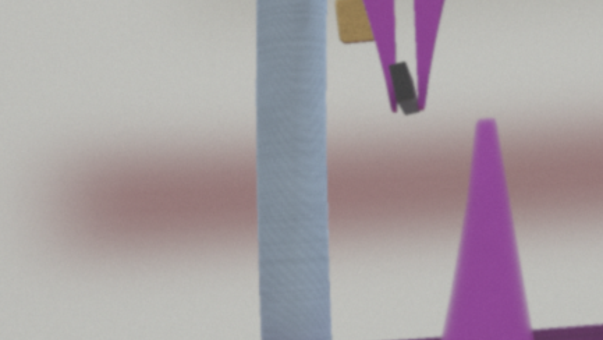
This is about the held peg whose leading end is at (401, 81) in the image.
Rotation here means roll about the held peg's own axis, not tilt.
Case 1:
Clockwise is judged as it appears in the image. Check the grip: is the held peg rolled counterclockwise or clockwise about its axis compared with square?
Counterclockwise
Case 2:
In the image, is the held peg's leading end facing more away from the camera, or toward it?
Toward
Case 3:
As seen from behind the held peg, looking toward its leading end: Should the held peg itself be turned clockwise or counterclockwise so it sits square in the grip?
Counterclockwise
